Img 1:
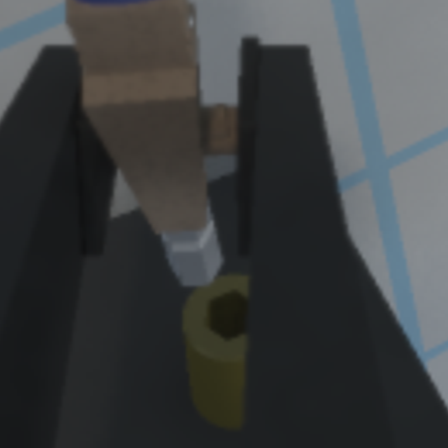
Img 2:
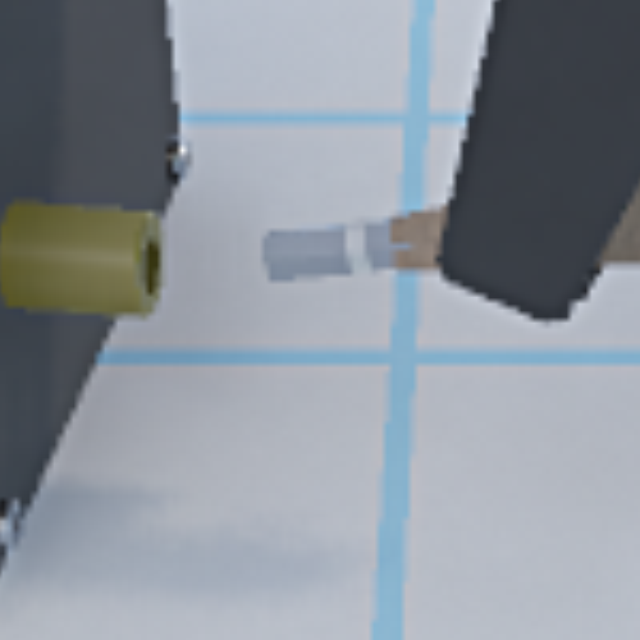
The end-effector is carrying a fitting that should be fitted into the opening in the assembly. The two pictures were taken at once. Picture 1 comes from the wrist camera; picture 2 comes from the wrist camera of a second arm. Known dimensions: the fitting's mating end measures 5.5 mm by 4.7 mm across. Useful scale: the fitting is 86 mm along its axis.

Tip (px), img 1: (196, 264)
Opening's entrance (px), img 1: (231, 314)
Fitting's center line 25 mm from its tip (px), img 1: (166, 150)
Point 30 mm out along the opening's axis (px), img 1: (215, 139)
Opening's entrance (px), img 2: (151, 265)
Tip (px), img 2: (268, 257)
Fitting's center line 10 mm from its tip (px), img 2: (364, 246)
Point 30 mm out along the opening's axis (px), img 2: (445, 289)
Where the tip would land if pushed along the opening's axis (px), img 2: (159, 248)
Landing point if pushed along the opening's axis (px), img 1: (203, 325)
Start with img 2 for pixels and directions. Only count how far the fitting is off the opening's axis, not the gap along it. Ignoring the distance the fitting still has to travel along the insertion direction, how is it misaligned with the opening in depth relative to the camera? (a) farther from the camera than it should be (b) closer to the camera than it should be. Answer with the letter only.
a
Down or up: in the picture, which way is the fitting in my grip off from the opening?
up
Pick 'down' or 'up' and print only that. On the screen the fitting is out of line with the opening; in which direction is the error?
up
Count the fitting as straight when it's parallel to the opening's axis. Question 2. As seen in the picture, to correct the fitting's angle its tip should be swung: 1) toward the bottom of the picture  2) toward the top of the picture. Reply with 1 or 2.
2
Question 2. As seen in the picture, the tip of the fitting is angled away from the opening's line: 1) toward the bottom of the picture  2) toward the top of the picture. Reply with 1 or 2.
1
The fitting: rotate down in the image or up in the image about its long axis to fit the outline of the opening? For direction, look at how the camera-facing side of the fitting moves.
Down
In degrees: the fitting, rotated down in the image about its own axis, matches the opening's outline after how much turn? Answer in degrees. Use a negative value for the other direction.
22
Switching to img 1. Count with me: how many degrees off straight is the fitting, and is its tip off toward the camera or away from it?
10 degrees, away from the camera.
